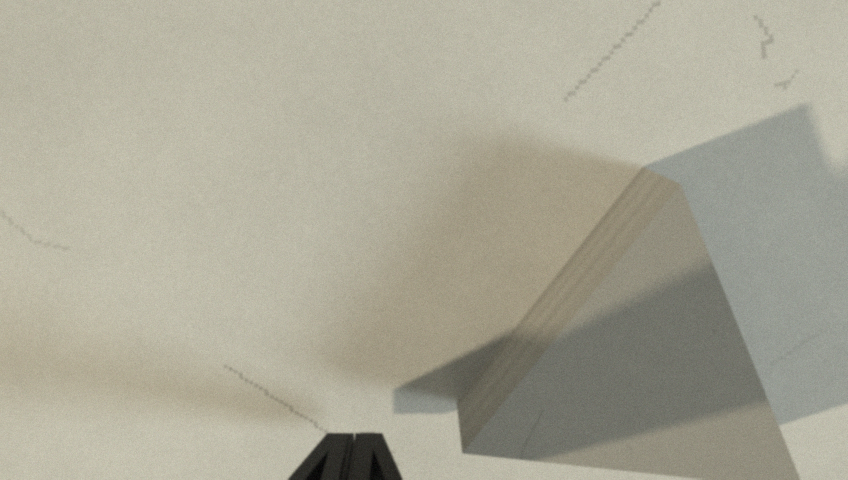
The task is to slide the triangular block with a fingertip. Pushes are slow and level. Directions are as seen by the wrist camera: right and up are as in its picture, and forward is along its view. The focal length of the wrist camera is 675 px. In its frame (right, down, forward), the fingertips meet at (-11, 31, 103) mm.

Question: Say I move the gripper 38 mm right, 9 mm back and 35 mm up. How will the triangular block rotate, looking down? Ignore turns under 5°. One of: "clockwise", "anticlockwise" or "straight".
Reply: clockwise

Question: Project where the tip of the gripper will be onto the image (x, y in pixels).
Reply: (620, 212)
